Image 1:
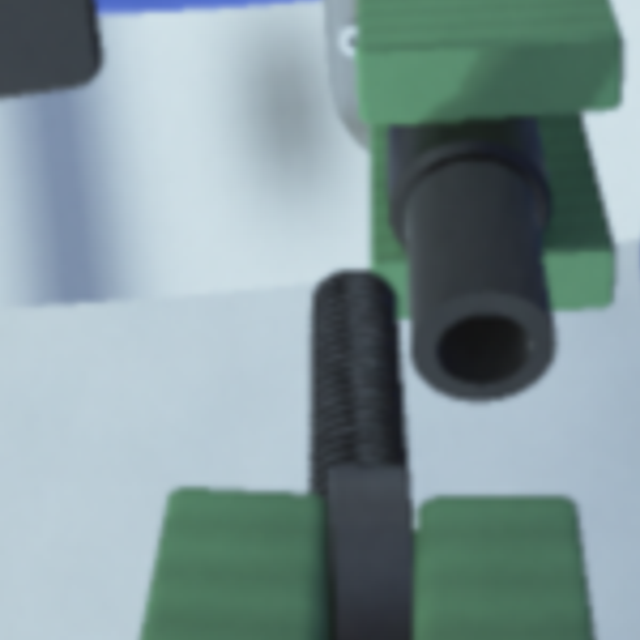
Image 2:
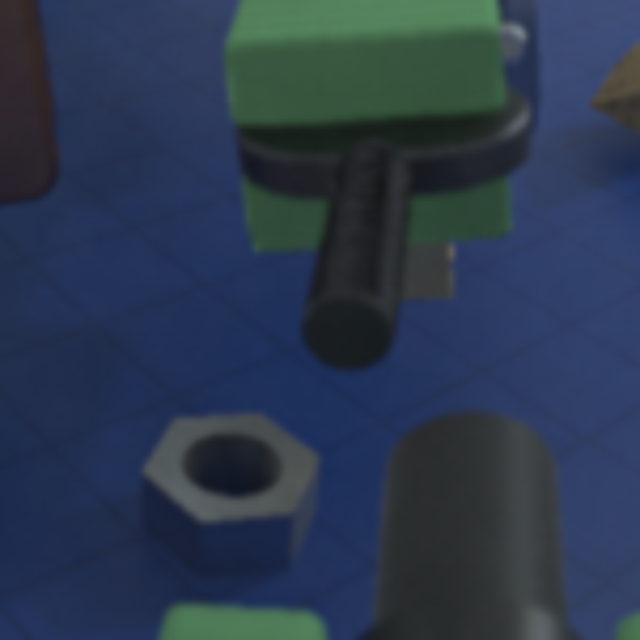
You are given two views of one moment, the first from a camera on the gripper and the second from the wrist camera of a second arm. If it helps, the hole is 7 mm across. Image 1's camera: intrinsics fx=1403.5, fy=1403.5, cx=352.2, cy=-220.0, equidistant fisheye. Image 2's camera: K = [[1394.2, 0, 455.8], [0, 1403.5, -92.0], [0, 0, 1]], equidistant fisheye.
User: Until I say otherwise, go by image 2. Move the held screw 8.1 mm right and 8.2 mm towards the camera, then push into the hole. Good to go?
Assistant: No. That move goes the wrong way. Shift the held screw 8.1 mm right and 8.2 mm away from the camera. Then slide it straight in.
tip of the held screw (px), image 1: (354, 299)
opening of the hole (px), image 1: (483, 349)
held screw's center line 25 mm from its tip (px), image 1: (362, 584)
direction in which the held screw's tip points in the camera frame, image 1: [-0.02, -0.31, 0.95]
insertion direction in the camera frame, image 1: [0.02, -0.30, 0.95]
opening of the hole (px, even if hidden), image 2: (471, 478)
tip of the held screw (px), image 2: (347, 334)
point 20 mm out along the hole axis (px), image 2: (471, 308)
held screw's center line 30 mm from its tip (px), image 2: (382, 138)
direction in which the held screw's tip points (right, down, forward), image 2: [-0.02, 0.24, -0.97]
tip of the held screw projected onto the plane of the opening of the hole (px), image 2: (343, 360)
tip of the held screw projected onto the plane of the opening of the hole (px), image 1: (354, 273)
